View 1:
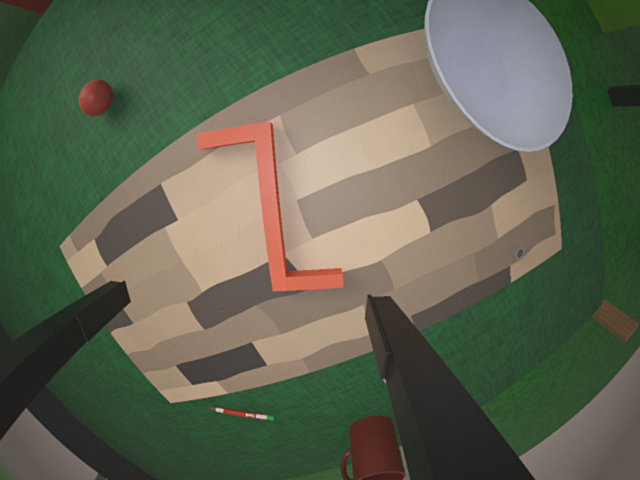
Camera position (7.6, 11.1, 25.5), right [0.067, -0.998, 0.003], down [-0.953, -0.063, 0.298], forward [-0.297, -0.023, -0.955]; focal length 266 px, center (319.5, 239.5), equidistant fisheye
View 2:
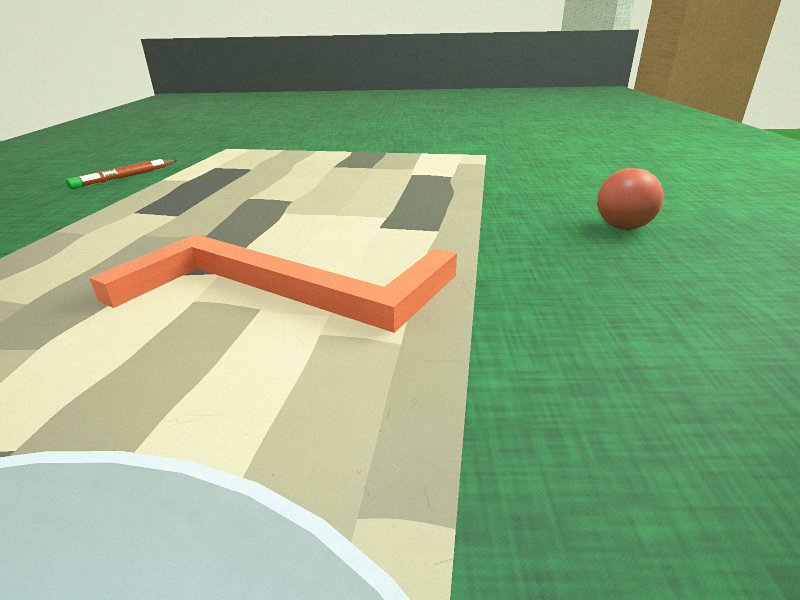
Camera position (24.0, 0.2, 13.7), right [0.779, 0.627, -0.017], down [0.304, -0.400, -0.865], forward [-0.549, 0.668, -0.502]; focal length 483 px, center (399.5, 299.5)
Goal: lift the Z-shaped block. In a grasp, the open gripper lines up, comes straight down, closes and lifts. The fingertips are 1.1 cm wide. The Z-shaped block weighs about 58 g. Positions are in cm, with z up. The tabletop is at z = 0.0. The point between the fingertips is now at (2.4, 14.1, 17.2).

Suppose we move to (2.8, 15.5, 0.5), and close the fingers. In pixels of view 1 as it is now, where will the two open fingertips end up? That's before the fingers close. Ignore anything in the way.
(221, 207) and (322, 208)

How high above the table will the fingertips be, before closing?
0.5 cm

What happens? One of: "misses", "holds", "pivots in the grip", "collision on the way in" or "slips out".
holds

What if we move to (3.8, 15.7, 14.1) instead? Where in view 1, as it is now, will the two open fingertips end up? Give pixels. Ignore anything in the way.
(134, 238) and (323, 242)

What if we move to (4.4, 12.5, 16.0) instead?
(163, 240) and (407, 245)
